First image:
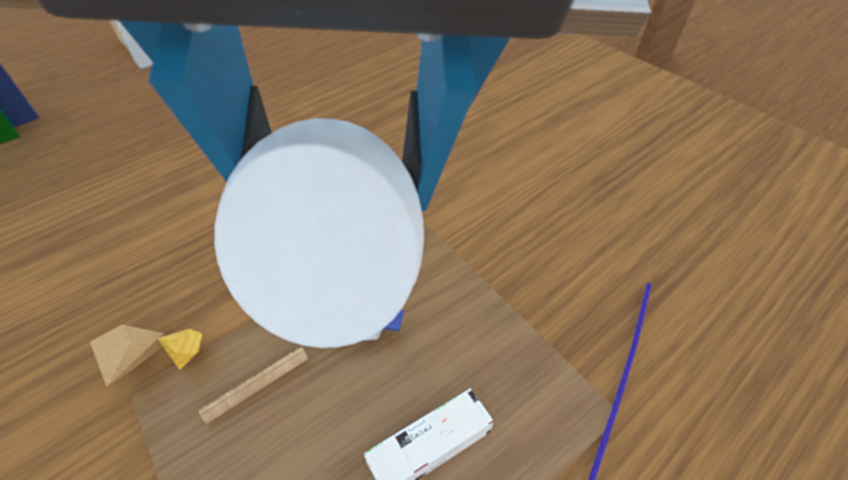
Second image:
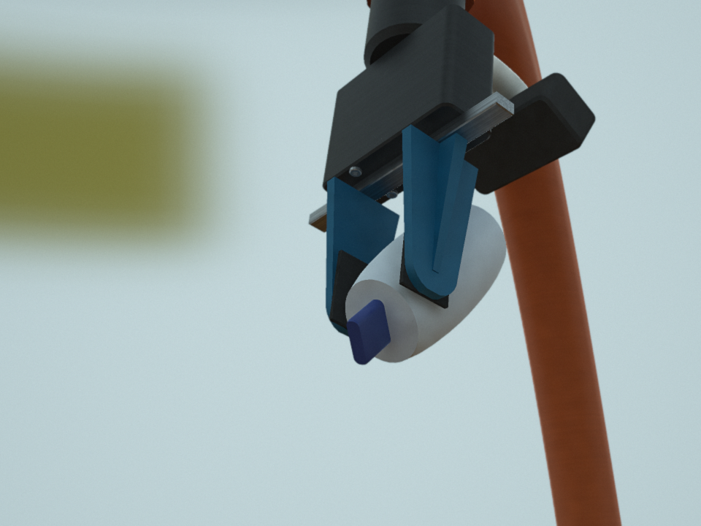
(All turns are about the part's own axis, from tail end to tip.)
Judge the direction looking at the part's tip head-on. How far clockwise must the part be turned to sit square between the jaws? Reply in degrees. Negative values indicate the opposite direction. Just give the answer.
-27.5
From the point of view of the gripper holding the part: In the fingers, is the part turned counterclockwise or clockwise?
Counterclockwise
